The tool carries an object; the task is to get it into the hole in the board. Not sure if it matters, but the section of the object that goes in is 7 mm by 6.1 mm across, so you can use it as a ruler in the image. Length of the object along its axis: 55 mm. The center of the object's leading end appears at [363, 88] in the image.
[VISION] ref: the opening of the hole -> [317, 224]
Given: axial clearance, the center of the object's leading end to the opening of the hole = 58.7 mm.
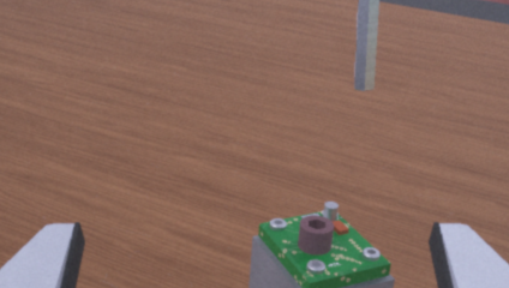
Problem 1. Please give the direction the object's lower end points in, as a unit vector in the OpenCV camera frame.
[0.01, 0.92, 0.38]
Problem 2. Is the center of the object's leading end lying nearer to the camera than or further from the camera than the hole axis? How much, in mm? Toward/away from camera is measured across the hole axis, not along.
nearer, 11.3 mm
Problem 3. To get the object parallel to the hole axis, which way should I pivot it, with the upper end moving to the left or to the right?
right
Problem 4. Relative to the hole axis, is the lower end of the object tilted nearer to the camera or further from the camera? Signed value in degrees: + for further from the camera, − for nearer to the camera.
-4
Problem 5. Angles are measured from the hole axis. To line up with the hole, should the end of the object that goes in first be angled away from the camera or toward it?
away
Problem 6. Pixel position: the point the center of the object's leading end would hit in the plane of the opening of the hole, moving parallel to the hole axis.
[341, 244]
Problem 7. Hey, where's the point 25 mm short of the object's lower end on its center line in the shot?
[368, 8]
